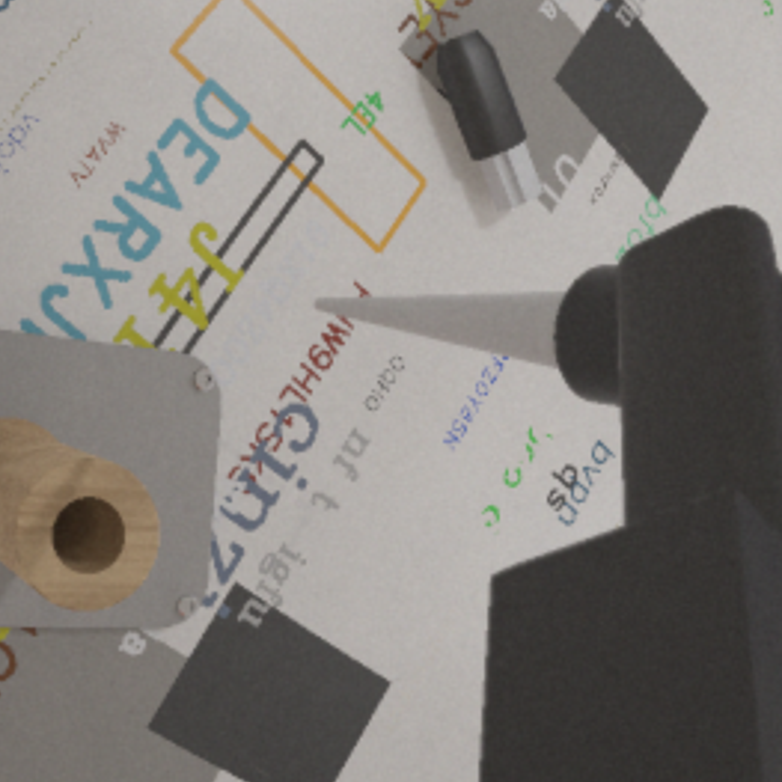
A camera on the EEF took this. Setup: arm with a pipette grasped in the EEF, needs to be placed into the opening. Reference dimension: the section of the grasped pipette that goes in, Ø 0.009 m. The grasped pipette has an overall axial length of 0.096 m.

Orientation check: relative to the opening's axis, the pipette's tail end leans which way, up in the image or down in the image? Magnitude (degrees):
Down, 3°
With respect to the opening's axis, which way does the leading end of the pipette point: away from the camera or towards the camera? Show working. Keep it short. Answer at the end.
Leading end at (319, 304)
50 mm back along its center line: (567, 330)
If it were straight, that would be at (554, 297)
The difference has a component of 19.2 px away from the camera
At about 7.34 px/mm, that's 19.2 / 7.34 = 2.6 mm
Its tail end leans asin(2.6 / 50) = 3° that way, so its leading end points towards the camera
Answer: Towards
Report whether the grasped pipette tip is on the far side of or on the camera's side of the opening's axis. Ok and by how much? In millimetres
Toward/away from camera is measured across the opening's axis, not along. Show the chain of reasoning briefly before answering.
Leading end at (319, 304), opening at (88, 535)
Gap along the axis ≈ 38.5 mm
Pushed straight in, it lands at (209, 306)
Its miss has a component of 72.9 px away from the camera
Scale that way ≈ 5.61 px/mm
Offset = 72.9 / 5.61 = 13.0 mm
Answer: Far side, 13.0 mm
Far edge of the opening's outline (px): (124, 542)
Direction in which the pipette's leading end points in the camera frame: [-0.69, -0.02, 0.72]
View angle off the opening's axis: 20°
